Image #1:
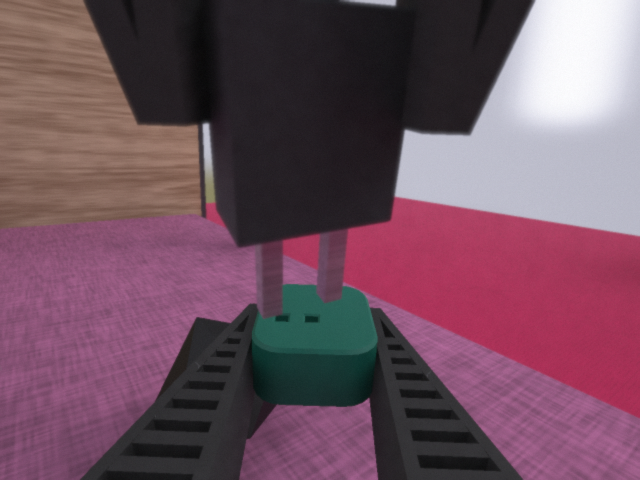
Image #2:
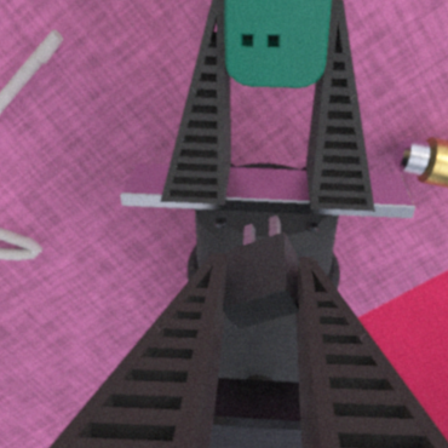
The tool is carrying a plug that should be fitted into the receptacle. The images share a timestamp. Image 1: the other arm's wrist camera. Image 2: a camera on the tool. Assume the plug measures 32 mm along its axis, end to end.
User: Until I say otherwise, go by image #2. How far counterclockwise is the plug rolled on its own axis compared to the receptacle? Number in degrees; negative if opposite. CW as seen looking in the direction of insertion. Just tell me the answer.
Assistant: 26.0

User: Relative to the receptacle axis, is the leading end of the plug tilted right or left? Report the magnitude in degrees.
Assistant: left, 1.2°

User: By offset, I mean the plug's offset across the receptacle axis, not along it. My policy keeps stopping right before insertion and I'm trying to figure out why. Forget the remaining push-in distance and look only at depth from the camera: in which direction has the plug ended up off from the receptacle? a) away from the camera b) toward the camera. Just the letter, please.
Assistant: a

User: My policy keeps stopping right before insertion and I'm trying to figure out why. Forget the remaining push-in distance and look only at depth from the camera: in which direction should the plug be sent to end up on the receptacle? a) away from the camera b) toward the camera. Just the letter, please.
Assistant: b

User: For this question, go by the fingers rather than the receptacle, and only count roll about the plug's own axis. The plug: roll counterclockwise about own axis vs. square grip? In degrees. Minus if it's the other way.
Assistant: 25.9

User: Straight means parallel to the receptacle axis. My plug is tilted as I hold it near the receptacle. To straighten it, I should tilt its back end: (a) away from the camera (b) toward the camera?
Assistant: b

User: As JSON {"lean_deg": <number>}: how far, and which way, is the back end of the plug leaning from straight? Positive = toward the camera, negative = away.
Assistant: {"lean_deg": -8.6}
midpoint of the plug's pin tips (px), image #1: (300, 303)
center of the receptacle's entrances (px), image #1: (296, 317)
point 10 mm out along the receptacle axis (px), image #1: (297, 283)
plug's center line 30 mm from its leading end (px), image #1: (309, 26)
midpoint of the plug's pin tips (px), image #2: (262, 223)
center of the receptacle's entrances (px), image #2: (260, 41)
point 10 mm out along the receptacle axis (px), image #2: (259, 47)
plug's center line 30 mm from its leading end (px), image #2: (261, 304)
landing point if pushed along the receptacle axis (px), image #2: (263, 178)
